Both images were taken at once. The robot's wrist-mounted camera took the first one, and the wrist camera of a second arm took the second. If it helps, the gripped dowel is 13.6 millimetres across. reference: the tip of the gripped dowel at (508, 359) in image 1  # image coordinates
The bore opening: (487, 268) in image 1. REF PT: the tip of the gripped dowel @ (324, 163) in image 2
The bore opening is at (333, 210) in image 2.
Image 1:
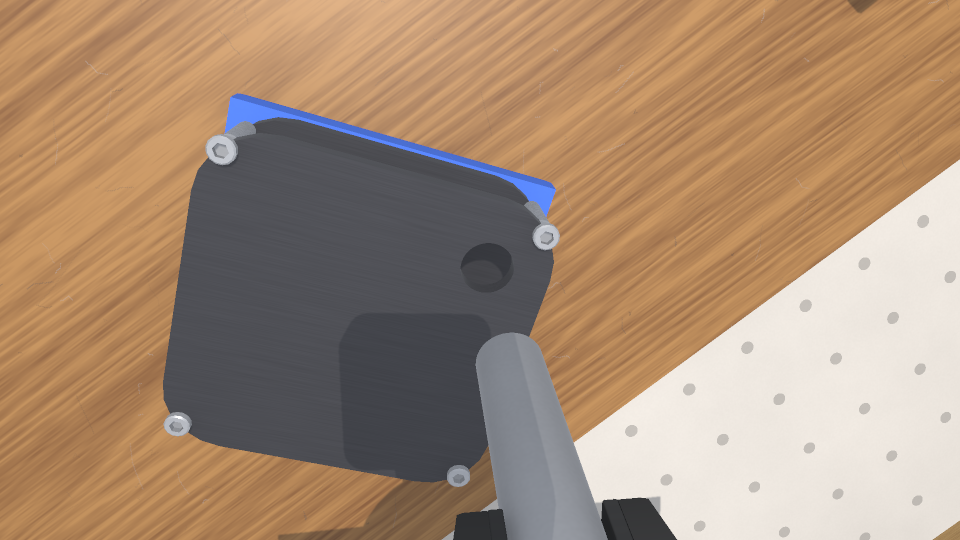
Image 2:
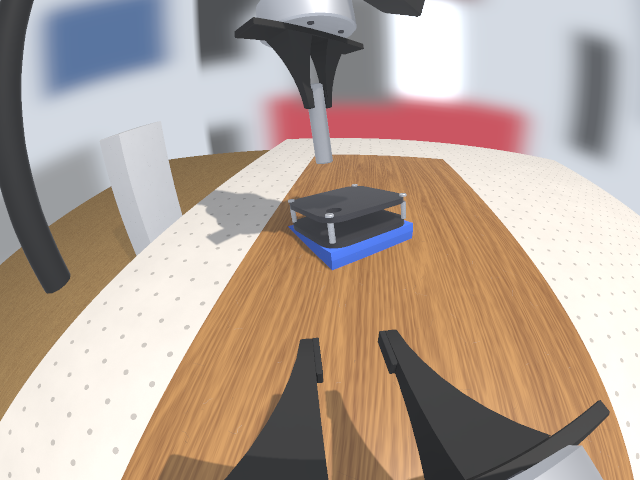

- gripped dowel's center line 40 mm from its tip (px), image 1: (545, 503)
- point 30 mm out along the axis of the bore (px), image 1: (501, 322)
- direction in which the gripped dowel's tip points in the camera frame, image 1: [-0.09, -0.39, 0.92]
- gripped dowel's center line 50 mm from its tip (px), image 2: (316, 101)
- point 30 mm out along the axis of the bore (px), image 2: (329, 174)
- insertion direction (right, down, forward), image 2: [0.13, 0.92, 0.37]
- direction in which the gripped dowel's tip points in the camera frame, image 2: [0.13, 0.92, 0.37]
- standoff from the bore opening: 39.8 mm
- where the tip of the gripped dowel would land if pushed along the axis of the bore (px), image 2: (330, 209)
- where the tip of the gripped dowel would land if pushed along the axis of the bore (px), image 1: (488, 280)

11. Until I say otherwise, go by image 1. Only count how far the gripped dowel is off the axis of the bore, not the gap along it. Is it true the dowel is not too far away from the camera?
No

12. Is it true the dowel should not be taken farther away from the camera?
Yes

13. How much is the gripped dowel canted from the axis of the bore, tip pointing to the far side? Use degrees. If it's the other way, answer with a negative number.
0

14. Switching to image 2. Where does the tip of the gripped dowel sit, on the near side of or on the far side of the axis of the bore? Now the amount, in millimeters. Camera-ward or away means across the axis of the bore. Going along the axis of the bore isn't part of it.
far side, 2.1 mm

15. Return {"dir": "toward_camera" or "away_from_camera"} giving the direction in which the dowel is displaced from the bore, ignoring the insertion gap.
{"dir": "away_from_camera"}
